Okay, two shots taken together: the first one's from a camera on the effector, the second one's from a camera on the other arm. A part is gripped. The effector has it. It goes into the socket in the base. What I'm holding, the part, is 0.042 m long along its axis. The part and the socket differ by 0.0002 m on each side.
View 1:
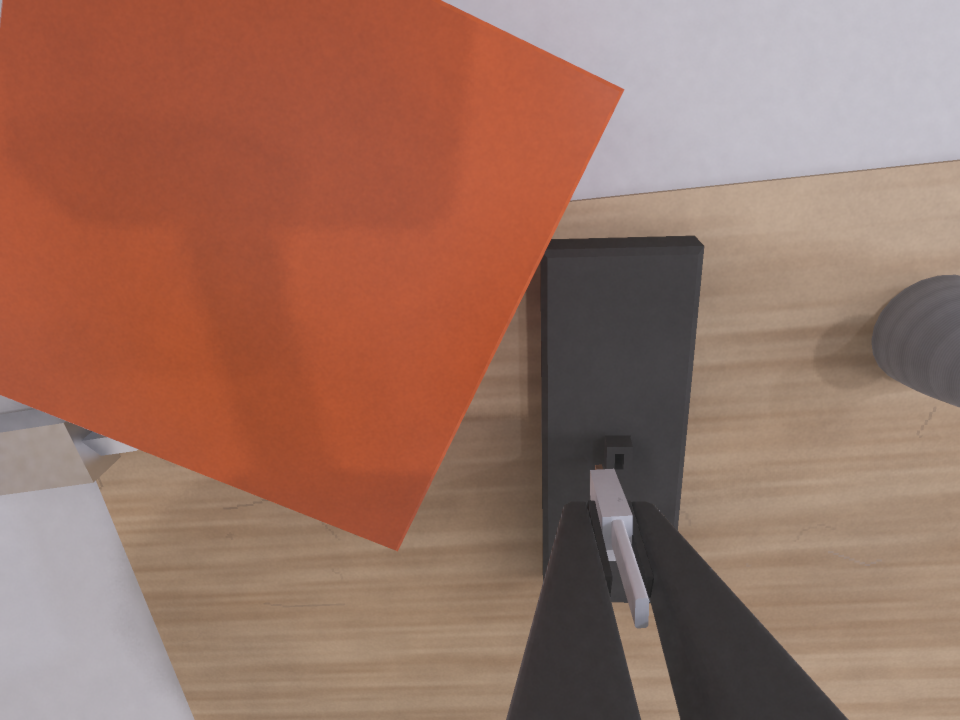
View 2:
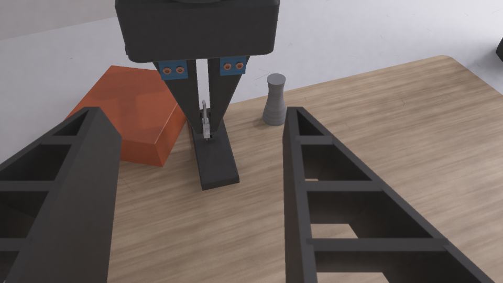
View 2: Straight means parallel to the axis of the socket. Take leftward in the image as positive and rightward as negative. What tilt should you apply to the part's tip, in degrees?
-4°

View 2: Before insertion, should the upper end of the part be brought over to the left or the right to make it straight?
left

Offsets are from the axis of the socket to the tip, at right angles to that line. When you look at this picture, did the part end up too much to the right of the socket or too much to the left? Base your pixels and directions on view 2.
left

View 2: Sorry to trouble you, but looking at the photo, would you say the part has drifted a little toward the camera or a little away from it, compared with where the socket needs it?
toward
